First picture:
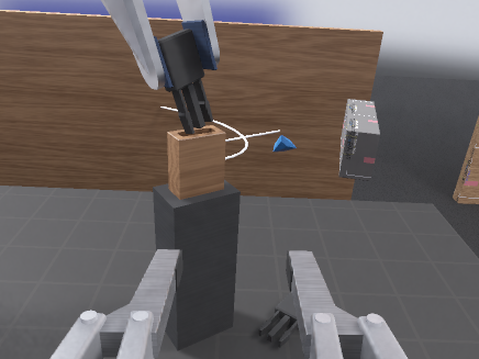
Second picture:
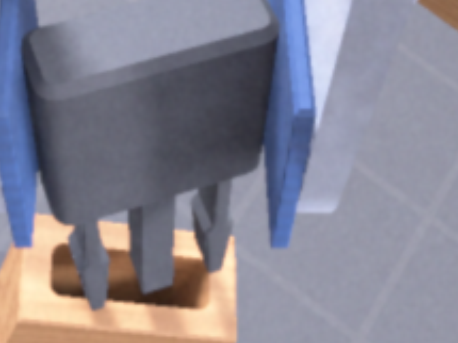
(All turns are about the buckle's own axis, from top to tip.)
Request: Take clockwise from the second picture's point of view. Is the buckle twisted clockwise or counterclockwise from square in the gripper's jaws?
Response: counterclockwise
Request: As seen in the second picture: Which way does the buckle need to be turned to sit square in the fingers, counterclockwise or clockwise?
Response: clockwise
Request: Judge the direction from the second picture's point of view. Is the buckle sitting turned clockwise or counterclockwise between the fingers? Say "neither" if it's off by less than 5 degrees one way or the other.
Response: counterclockwise
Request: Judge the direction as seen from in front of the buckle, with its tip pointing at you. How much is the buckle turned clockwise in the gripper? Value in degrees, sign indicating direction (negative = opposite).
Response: 19
